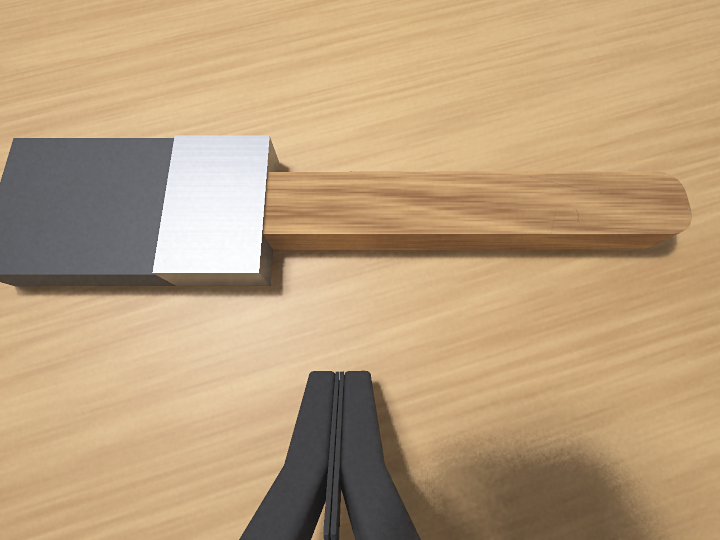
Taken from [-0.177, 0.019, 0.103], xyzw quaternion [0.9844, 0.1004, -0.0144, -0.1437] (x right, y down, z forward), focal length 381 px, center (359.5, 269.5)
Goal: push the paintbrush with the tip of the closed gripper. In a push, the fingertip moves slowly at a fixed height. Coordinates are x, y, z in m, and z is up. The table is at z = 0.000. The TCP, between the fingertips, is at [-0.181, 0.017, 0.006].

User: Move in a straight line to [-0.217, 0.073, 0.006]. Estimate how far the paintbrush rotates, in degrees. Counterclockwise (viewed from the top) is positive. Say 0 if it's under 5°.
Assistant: 0

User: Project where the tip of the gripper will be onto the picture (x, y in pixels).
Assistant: [262, 162]
